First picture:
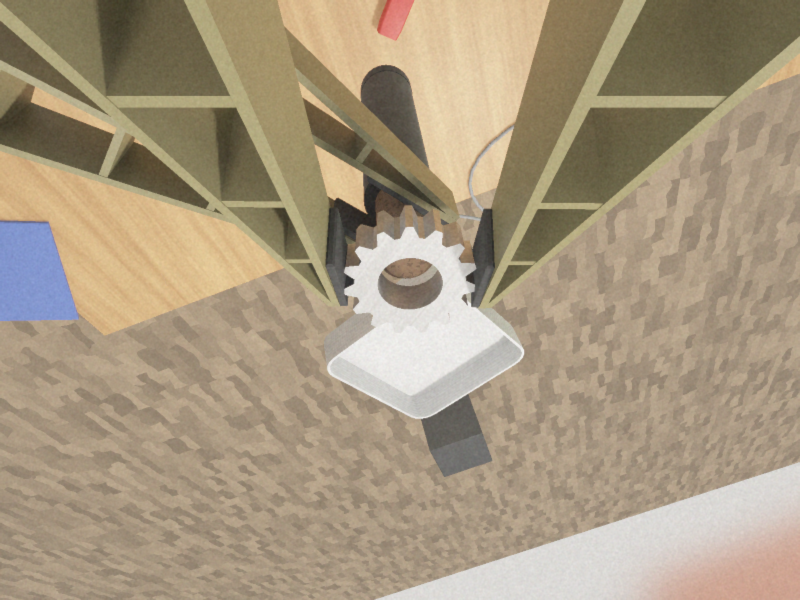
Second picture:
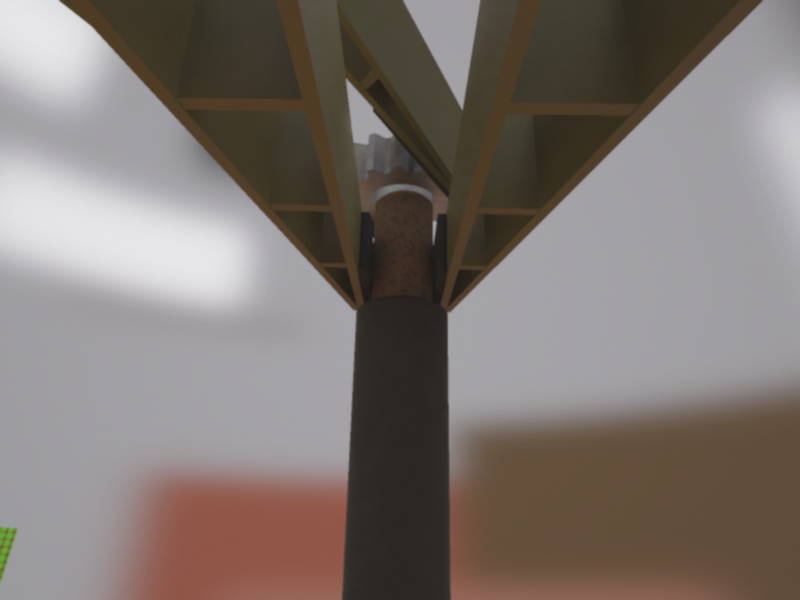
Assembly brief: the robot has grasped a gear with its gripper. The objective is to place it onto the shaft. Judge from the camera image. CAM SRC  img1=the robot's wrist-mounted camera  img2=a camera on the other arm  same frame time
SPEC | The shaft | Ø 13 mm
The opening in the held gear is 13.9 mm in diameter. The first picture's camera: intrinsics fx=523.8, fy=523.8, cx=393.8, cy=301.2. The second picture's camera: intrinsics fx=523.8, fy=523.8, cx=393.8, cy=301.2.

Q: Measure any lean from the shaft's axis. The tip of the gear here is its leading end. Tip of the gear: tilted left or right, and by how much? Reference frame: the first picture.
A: Right by 3°

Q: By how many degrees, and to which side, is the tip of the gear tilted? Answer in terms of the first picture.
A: 3° to the right
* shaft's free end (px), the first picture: [407, 259]
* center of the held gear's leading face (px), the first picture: [408, 261]
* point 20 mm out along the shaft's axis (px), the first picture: [414, 319]
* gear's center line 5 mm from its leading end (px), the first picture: [409, 275]
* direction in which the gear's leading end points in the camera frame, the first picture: [-0.01, -0.64, 0.77]
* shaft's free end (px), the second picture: [404, 202]
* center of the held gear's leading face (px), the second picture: [403, 199]
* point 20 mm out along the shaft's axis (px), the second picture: [405, 128]
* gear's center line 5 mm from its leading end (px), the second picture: [403, 179]
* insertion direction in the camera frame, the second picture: [-0.02, 0.94, -0.33]
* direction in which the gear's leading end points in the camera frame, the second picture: [-0.04, 0.96, -0.28]
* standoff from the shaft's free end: 0.8 mm
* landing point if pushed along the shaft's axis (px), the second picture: [403, 202]
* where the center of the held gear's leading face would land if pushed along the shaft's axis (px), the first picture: [408, 259]

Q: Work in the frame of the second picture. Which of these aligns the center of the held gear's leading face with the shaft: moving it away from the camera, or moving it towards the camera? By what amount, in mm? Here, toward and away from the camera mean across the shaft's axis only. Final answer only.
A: towards, 0.2 mm
